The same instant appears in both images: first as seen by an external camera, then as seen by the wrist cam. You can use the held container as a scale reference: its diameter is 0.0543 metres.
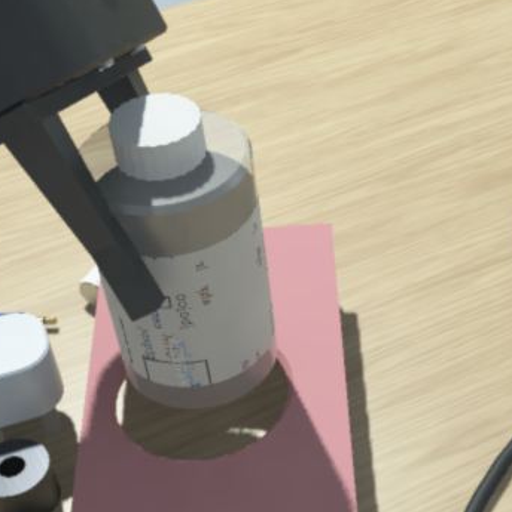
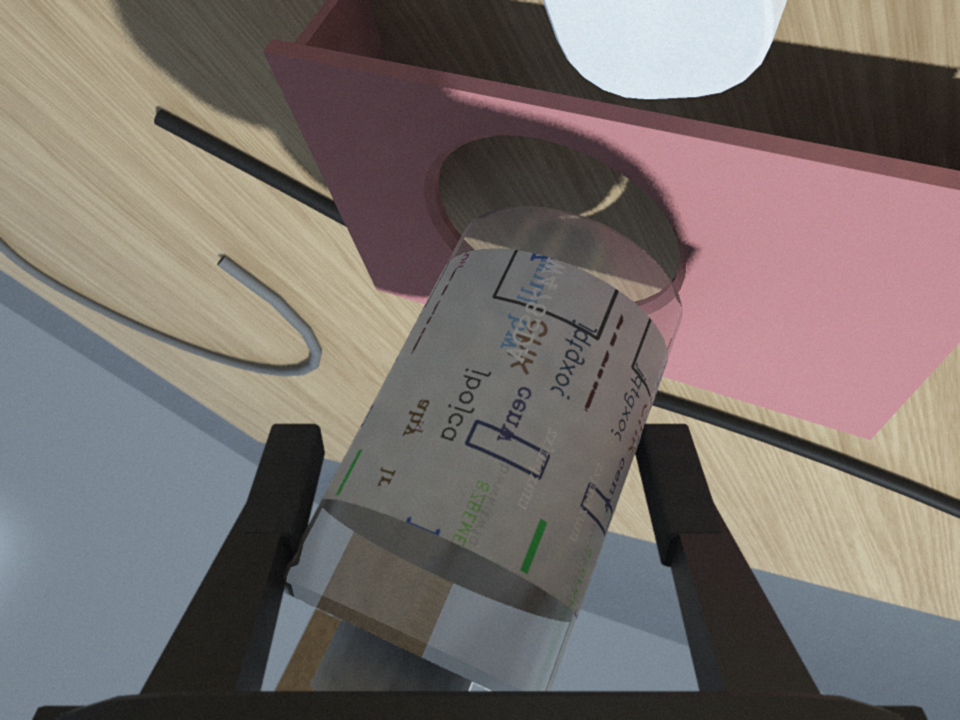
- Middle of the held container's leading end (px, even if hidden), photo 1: (202, 355)
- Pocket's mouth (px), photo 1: (201, 389)
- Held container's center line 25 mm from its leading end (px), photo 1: (191, 304)
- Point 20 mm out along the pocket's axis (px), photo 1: (193, 350)
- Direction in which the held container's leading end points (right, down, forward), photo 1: [0.04, 0.67, 0.74]
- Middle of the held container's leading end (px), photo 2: (569, 280)
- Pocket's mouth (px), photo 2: (548, 240)
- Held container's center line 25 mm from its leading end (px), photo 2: (529, 370)
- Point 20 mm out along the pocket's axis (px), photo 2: (517, 307)
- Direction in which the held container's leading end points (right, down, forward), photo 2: [0.40, -0.83, 0.39]
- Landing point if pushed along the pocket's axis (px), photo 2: (581, 252)
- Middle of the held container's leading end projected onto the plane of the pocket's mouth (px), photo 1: (205, 372)
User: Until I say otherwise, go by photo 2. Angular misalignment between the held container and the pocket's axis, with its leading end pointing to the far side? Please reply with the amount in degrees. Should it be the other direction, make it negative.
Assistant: 0
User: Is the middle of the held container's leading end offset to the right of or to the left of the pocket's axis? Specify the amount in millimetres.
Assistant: 8 mm right
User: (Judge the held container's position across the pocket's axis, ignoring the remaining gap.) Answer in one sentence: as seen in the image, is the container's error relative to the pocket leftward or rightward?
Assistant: Its error is rightward.
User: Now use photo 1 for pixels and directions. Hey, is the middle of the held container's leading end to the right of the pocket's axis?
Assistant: Yes
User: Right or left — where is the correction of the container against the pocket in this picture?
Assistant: Left
